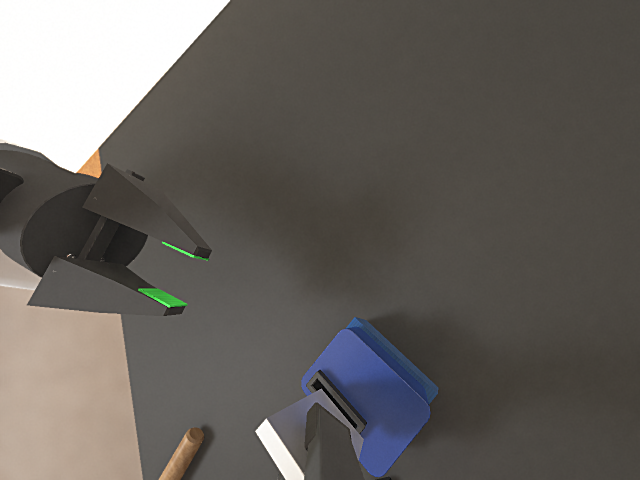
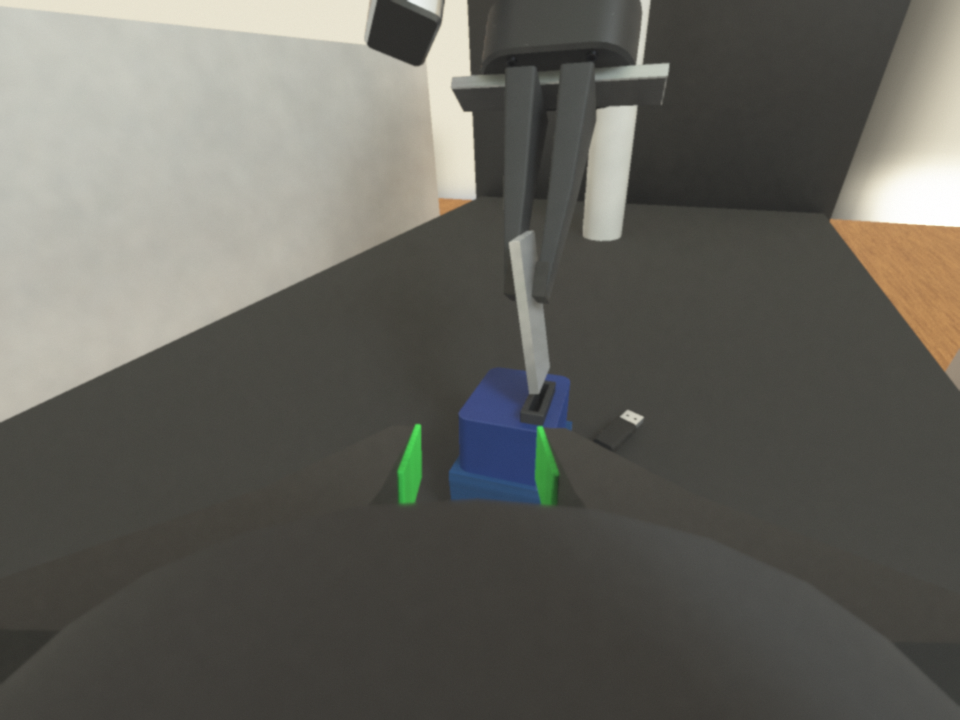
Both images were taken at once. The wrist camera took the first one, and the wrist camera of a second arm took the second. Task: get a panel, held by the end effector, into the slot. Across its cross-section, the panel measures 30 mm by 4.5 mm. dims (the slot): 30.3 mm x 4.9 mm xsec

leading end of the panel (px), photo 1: [338, 416]
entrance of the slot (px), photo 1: [333, 405]
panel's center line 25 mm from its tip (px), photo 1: [328, 429]
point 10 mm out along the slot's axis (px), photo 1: [328, 411]
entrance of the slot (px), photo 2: [539, 395]
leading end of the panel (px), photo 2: [540, 380]
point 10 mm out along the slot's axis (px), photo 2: [540, 377]
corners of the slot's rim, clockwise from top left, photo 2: [540, 381], [549, 383], [538, 411], [527, 409]
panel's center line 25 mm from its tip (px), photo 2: [534, 332]
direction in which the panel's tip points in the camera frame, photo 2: [0.16, 0.92, 0.37]
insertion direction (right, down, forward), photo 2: [0.00, 0.92, 0.40]
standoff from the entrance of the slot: 6.0 mm
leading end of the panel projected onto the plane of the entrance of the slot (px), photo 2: [539, 390]
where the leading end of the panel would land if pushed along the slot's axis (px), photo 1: [341, 411]

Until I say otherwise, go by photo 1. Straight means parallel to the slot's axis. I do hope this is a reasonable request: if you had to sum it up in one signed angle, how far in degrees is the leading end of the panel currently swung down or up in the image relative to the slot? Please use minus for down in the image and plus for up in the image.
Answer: -8°

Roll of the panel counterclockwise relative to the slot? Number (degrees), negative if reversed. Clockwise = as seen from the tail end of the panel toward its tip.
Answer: 0

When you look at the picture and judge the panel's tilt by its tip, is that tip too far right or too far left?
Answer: The tip is too far left.

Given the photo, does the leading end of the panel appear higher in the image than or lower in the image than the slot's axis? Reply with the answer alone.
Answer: lower

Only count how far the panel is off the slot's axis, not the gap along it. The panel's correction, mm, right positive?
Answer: -4.4 mm

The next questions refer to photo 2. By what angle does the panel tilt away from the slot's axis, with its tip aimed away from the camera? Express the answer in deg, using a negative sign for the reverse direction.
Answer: 0
